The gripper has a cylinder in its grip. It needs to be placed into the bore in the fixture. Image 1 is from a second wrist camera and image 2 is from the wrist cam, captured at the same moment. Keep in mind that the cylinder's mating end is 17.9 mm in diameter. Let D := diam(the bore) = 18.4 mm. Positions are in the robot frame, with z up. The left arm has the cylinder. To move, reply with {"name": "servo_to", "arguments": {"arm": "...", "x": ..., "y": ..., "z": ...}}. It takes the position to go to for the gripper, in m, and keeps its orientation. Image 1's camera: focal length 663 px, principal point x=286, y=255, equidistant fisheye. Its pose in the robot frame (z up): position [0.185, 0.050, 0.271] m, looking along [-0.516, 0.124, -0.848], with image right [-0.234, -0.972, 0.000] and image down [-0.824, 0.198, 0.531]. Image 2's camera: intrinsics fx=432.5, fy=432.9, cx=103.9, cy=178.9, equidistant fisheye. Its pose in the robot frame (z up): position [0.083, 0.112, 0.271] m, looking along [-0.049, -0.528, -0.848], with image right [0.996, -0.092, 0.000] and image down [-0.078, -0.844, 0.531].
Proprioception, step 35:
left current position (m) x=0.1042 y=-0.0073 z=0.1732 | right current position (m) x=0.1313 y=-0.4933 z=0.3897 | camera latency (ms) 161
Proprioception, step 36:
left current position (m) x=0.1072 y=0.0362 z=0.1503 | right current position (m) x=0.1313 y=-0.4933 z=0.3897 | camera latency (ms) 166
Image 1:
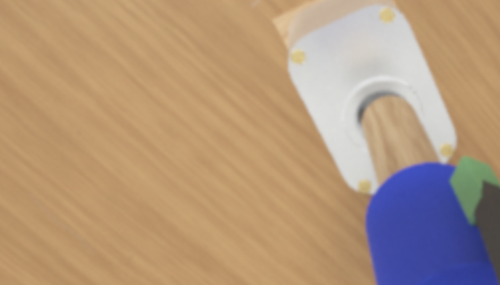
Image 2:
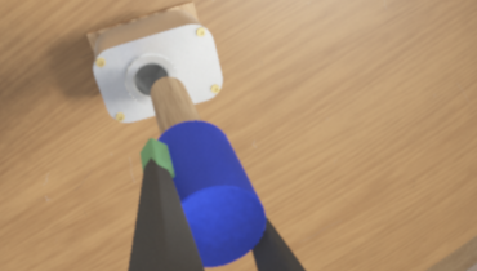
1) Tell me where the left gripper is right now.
x=0.1072 y=0.0362 z=0.1503
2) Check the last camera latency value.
166 ms
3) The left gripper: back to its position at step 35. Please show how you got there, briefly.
Now at x=0.1072 y=0.0362 z=0.1503
Move by x=-0.0030 y=-0.0435 z=0.0229
x: 0.1072 - 0.0030 = 0.1042
y: 0.0362 - 0.0435 = -0.0073
z: 0.1503 + 0.0229 = 0.1732
Answer: {"name": "servo_to", "arguments": {"arm": "left", "x": 0.1042, "y": -0.0073, "z": 0.1732}}
